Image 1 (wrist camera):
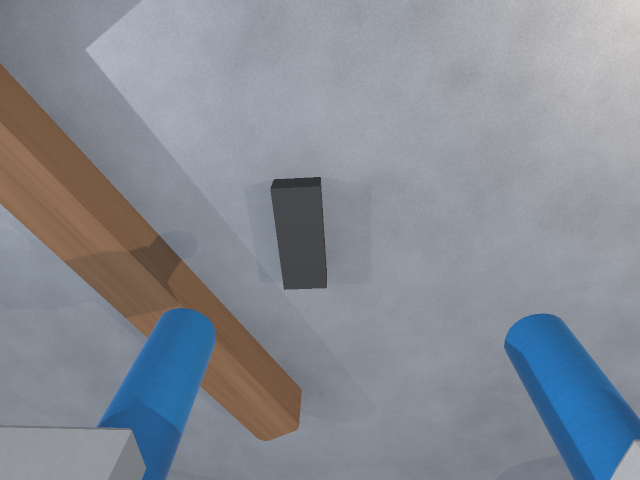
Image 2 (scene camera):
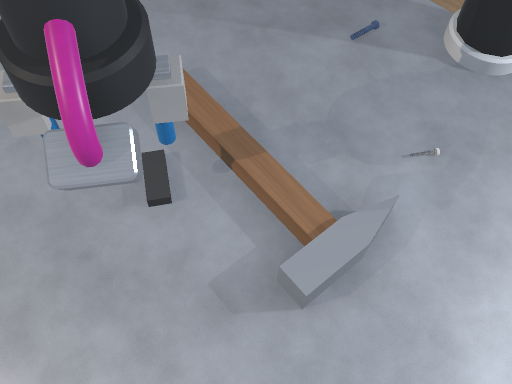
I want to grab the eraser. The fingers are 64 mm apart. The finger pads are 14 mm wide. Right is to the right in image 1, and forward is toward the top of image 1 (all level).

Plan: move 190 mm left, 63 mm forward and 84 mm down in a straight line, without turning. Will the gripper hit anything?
Yes.
